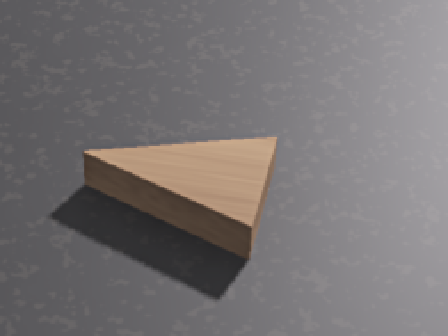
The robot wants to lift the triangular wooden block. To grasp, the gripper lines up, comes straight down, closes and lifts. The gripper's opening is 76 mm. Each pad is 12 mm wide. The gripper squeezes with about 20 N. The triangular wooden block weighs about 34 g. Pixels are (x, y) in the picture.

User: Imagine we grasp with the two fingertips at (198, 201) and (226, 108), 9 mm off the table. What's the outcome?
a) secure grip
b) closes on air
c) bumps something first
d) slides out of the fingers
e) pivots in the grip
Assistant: c
